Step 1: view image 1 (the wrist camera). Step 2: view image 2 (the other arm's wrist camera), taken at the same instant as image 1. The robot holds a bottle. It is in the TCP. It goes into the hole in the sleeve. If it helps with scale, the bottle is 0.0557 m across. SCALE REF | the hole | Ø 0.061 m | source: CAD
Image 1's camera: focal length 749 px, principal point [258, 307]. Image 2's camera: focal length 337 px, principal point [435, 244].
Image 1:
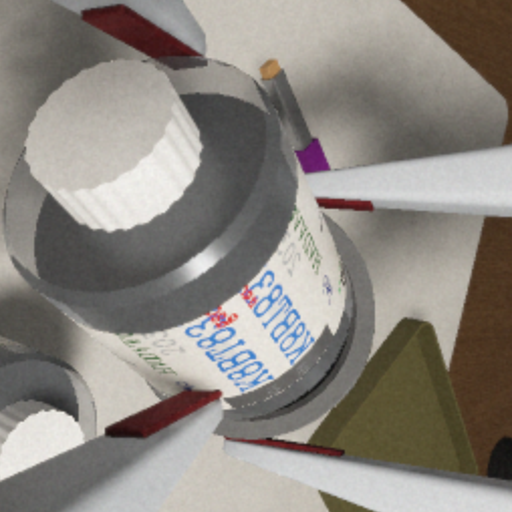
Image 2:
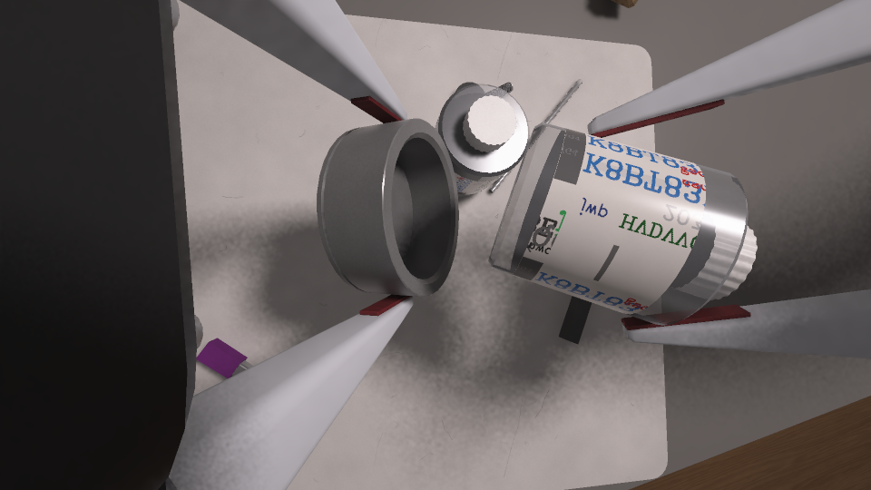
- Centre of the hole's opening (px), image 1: [248, 312]
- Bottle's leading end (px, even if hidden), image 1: [245, 316]
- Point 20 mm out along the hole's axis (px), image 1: [236, 306]
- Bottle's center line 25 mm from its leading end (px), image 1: [208, 268]
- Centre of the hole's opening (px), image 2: [430, 209]
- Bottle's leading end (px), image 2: [510, 196]
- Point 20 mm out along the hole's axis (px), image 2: [474, 207]
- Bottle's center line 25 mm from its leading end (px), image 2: [576, 216]
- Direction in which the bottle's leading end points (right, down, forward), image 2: [-0.94, -0.32, 0.15]
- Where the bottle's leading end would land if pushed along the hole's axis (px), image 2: [424, 201]
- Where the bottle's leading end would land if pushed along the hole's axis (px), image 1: [265, 326]

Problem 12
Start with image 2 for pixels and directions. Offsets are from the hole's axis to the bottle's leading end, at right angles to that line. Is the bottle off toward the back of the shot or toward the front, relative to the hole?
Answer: Toward the front

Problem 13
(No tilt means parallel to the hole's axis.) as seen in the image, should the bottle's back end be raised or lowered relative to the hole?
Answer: it should be raised.

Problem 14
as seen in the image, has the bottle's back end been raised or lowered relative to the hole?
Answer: it's been lowered.

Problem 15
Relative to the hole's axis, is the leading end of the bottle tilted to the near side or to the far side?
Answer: Near side

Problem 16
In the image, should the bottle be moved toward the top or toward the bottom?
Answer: Bottom

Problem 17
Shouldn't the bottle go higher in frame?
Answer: No
